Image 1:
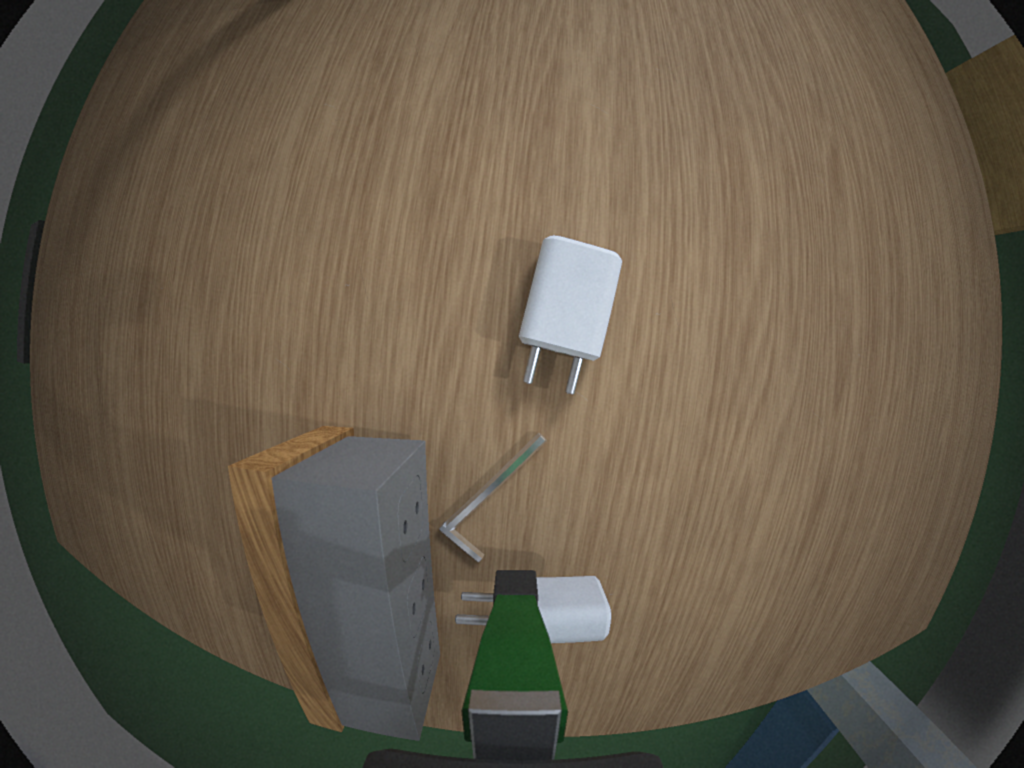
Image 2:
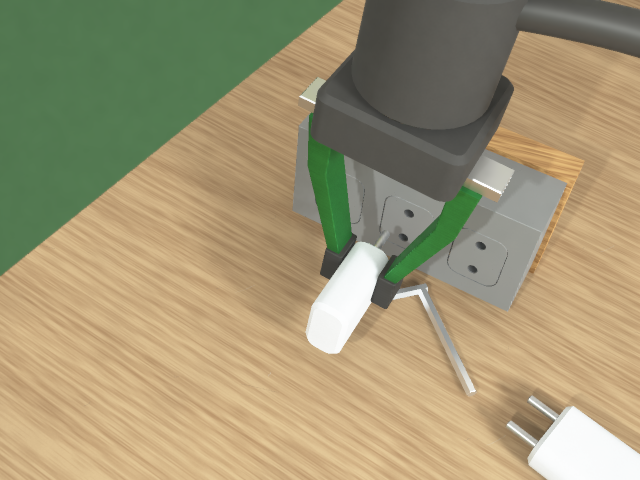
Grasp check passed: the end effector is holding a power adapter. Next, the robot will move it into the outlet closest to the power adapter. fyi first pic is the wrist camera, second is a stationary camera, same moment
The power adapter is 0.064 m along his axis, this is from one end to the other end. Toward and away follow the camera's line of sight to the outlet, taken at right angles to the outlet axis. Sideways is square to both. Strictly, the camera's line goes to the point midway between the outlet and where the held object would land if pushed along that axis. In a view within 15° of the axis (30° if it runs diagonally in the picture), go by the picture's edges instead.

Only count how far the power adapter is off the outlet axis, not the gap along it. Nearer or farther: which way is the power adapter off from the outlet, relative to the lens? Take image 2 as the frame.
Farther

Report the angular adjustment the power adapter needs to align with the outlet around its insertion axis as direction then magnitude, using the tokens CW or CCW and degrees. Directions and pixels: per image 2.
CCW 4

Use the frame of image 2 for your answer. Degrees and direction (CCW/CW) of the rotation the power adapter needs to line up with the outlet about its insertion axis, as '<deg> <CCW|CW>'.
4 CCW

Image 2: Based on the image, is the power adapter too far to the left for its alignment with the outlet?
Yes
